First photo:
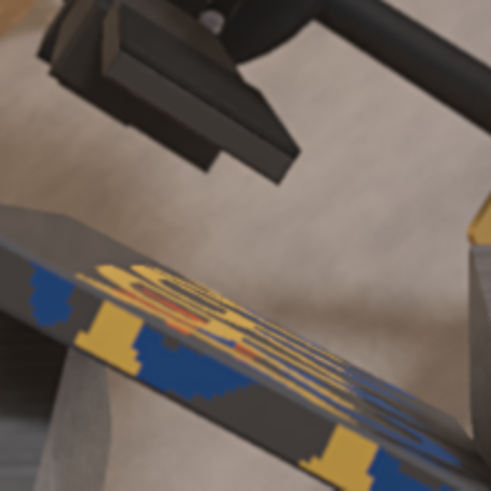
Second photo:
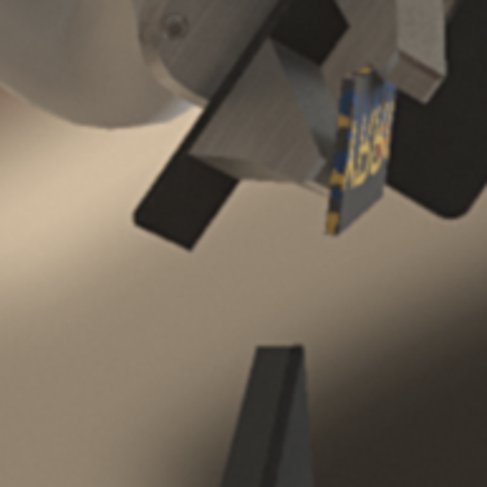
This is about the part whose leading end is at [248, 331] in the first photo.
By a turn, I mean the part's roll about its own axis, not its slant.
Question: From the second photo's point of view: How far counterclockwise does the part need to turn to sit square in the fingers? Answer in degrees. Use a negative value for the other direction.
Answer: -29
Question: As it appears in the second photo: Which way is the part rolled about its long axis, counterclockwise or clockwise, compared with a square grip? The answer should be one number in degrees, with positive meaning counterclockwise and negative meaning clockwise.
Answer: 29
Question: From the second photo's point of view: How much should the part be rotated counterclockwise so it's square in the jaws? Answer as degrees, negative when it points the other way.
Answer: -29
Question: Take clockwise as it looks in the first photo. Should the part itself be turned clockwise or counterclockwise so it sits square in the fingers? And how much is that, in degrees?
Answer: counterclockwise, 29°
